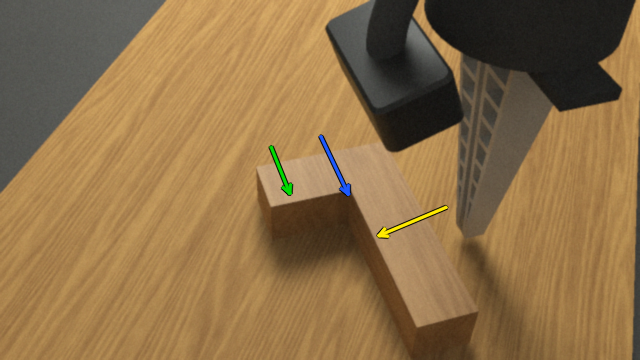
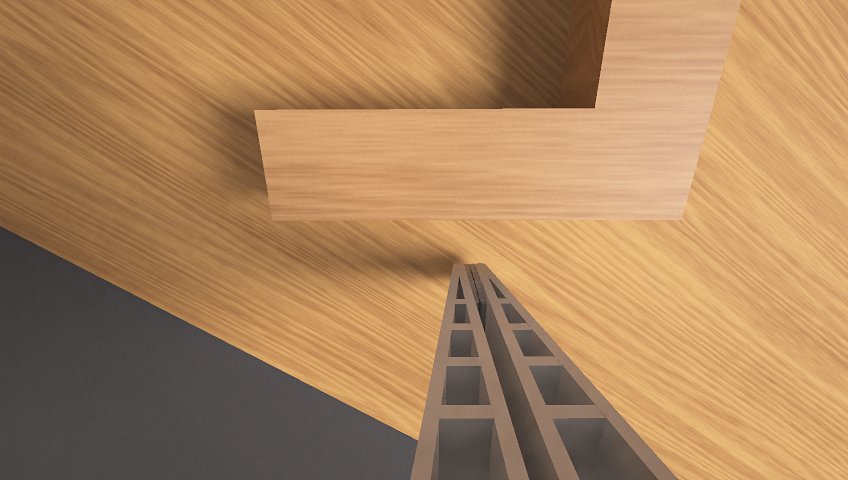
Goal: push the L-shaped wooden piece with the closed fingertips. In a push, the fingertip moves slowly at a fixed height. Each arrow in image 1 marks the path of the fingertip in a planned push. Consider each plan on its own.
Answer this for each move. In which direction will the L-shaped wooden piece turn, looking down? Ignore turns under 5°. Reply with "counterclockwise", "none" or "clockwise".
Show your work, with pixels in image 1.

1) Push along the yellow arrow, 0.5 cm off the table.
Center of mass: (370, 228)
Path: (446, 207) to (378, 235)
Looking along the push, its line passes 0.1 cm left of the center of mass.
That leaves almost no lever to turn it.
Answer: none

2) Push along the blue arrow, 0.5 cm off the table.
Center of mass: (370, 228)
Path: (320, 136) to (348, 194)
The line of the push goes through the center of mass.
That leaves almost no lever to turn it.
Answer: none
